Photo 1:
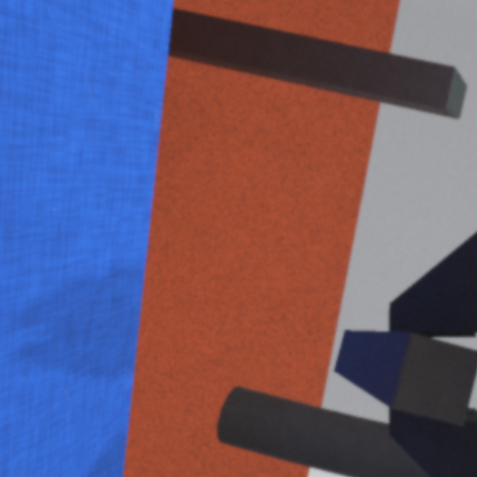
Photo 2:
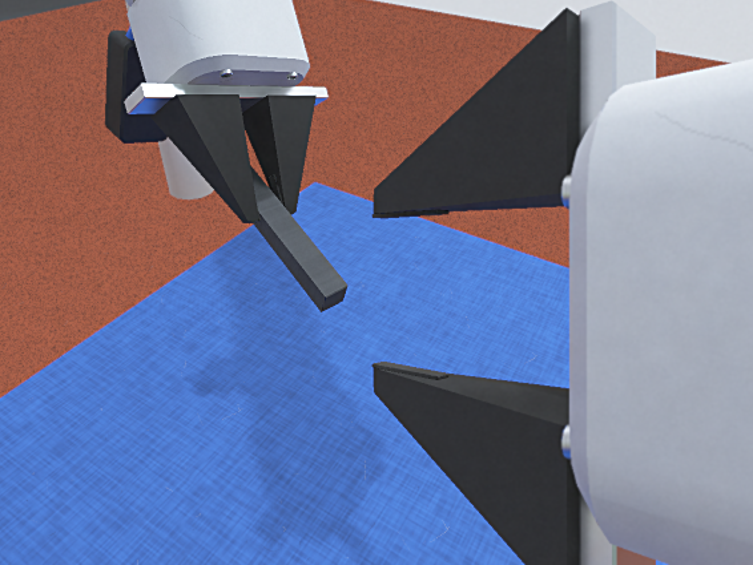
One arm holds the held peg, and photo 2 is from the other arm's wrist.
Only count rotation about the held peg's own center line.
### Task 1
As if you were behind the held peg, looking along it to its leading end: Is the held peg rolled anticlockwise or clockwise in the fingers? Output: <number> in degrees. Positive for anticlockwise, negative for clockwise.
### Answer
-15

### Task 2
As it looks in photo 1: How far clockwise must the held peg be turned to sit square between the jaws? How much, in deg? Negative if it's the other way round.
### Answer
-15

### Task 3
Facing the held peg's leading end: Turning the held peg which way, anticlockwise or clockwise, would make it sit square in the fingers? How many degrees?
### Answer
15° clockwise

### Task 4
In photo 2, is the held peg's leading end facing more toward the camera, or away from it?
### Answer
Toward
